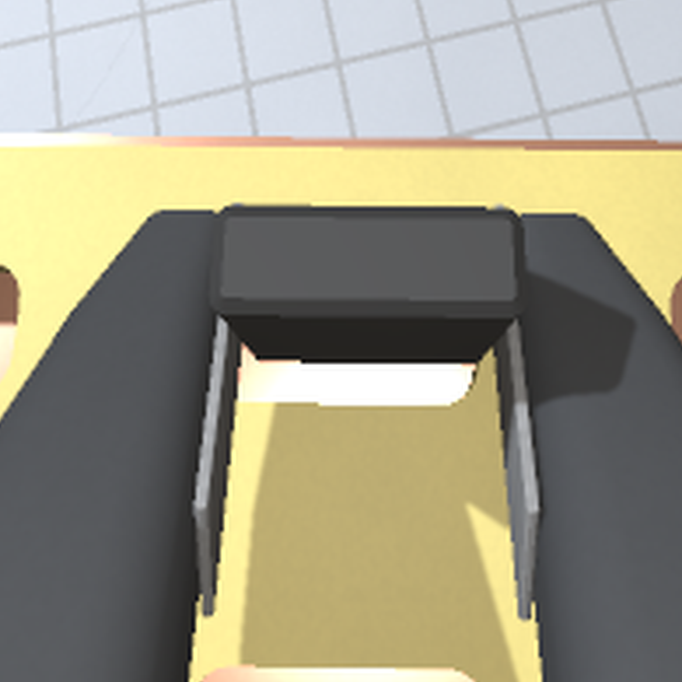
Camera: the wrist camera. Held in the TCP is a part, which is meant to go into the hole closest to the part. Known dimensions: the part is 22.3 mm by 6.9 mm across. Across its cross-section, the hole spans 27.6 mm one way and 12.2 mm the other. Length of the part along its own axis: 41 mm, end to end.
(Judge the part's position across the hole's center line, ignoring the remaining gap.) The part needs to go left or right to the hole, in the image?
Left

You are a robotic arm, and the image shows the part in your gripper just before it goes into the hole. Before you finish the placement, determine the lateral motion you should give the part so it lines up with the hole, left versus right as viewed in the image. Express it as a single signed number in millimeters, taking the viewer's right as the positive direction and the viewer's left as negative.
-2.5 mm

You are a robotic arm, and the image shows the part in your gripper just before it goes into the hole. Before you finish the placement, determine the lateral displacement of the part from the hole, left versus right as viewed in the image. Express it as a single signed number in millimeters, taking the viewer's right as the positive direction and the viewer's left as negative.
+2.5 mm
